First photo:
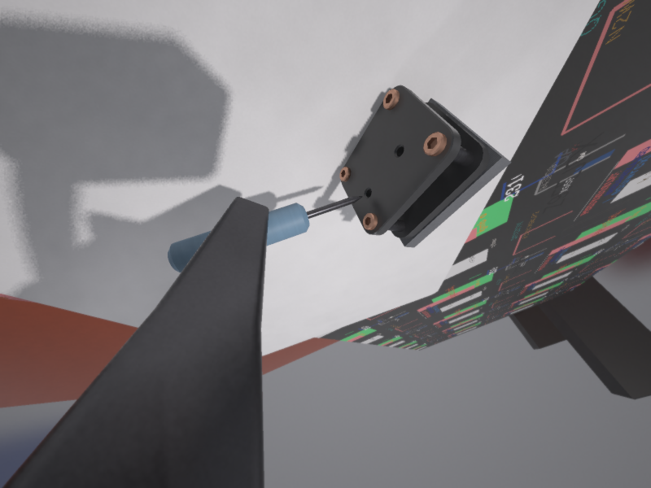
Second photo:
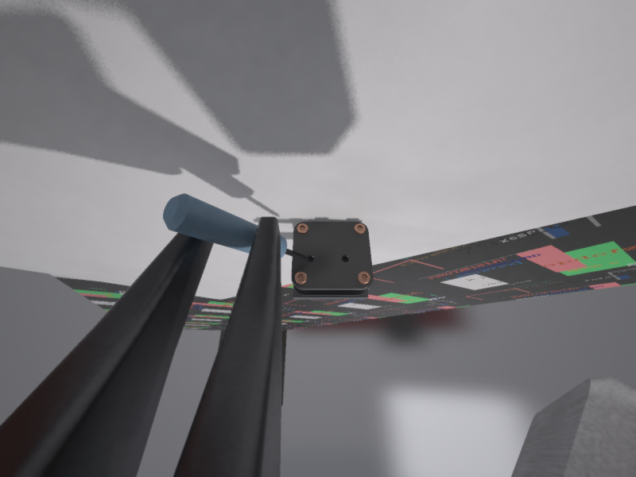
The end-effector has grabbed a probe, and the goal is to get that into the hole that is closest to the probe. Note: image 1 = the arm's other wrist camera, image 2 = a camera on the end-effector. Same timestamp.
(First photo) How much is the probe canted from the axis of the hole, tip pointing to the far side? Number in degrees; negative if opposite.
-13
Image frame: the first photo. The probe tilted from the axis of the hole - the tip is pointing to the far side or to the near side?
near side
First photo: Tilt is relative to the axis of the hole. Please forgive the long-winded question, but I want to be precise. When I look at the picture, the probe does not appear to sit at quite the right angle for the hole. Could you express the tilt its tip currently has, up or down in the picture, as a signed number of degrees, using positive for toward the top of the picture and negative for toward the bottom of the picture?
+29°
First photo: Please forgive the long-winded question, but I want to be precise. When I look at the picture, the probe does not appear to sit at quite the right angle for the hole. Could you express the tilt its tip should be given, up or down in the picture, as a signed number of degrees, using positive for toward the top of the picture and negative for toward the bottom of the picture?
-29°
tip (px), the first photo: [362, 196]
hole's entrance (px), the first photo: [367, 193]
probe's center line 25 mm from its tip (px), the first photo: [303, 216]
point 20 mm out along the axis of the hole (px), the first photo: [325, 183]
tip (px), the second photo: [308, 259]
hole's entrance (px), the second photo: [310, 258]
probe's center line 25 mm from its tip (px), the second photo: [278, 248]
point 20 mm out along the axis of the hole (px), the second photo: [309, 244]
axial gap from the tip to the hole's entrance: 2.6 mm
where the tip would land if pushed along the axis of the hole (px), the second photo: [308, 260]
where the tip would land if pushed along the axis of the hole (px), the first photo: [367, 197]
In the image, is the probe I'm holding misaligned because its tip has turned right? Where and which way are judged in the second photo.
Yes
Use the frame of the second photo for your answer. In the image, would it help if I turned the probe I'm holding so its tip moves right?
No
